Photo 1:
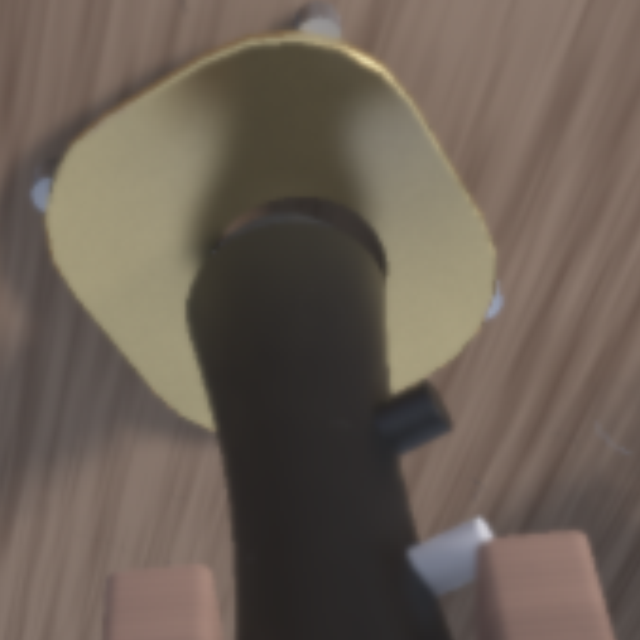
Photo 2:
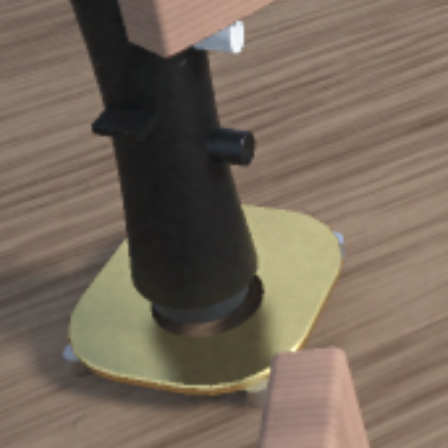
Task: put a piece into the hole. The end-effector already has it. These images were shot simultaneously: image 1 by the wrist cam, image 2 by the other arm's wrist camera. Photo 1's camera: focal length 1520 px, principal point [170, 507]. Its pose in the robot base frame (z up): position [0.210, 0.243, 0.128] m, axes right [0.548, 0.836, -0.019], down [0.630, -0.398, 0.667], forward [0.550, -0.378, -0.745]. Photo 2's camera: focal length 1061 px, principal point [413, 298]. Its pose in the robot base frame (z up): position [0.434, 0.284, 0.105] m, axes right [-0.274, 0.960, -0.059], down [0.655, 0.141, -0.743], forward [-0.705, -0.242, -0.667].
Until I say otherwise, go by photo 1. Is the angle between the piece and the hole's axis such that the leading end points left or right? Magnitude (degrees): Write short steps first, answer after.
Leading end at [280, 279]
50 mm back along its center line: [327, 564]
If it were straight, that would be at [299, 568]
The difference has a component of 28.7 px right
At about 10.48 px/mm, that's 28.7 / 10.48 = 2.7 mm
Its back end leans asin(2.7 / 50) = 3° that way, so its leading end points left
=> Left, 3 degrees

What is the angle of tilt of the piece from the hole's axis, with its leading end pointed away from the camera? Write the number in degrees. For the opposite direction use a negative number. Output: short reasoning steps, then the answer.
Leading end at [280, 279]
50 mm back along its center line: [327, 564]
If it were straight, that would be at [299, 568]
The difference has a component of 1.6 px closer to the camera
At about 7.49 px/mm, that's 1.6 / 7.49 = 0.2 mm
Its back end leans asin(0.2 / 50) = 0° that way
=> 0

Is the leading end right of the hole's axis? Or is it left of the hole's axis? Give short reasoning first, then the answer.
Leading end at [280, 279], hole at [297, 275]
Gap along the axis ≈ 0.6 mm
Pushed straight in, it lands at [280, 276]
Its miss has a component of 17.1 px left
Scale that way ≈ 8.32 px/mm
Offset = 17.1 / 8.32 = 2.1 mm
=> Left
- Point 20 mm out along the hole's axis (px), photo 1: [305, 375]
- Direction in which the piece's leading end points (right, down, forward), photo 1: [-0.04, -0.66, 0.75]
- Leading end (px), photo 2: [200, 290]
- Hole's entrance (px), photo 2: [207, 297]
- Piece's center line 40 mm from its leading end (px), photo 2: [162, 114]
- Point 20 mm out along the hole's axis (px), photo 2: [186, 214]
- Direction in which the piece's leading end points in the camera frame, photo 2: [0.02, 0.72, 0.69]
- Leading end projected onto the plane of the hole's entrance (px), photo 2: [201, 293]

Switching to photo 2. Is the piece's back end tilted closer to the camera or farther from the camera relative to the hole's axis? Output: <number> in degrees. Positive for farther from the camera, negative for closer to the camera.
-3

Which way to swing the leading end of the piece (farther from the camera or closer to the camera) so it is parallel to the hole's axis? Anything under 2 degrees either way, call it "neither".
Closer
